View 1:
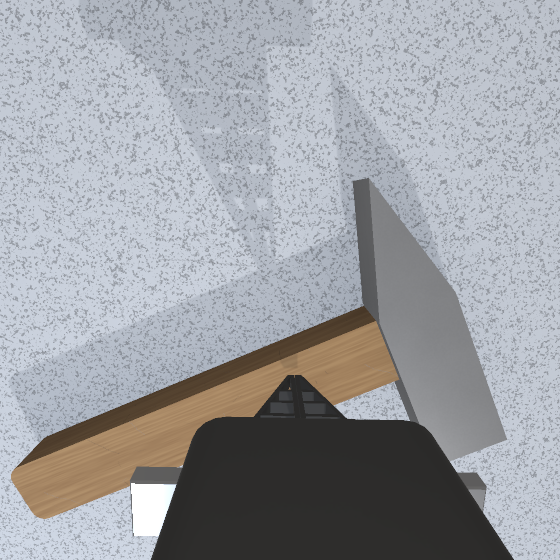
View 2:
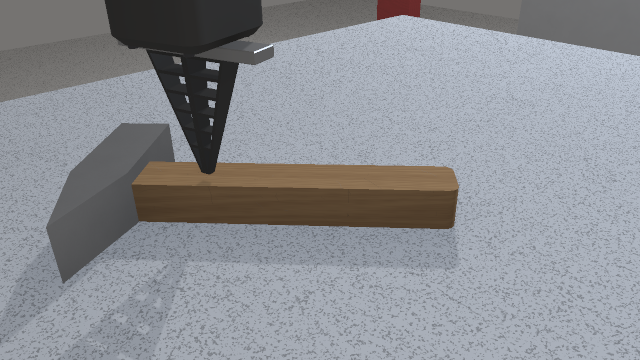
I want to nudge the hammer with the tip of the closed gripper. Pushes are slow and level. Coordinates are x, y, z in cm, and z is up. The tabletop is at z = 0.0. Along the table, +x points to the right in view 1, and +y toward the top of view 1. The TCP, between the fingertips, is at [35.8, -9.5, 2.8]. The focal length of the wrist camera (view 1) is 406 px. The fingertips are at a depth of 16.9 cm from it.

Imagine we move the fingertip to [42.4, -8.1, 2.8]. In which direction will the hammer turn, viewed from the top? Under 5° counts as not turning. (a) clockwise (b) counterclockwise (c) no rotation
c
